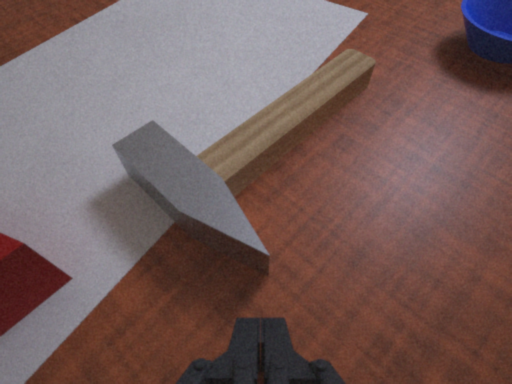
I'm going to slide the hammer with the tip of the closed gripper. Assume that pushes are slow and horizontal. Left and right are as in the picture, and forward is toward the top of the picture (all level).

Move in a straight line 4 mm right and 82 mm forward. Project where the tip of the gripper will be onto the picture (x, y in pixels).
(266, 183)

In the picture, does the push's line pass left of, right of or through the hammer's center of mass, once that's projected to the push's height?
Right of it

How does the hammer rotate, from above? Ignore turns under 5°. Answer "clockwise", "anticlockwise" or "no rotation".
anticlockwise

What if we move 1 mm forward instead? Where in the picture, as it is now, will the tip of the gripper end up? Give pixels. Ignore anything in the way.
(260, 328)

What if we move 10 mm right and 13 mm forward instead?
(281, 302)

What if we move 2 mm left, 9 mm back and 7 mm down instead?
(256, 357)

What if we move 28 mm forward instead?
(260, 271)
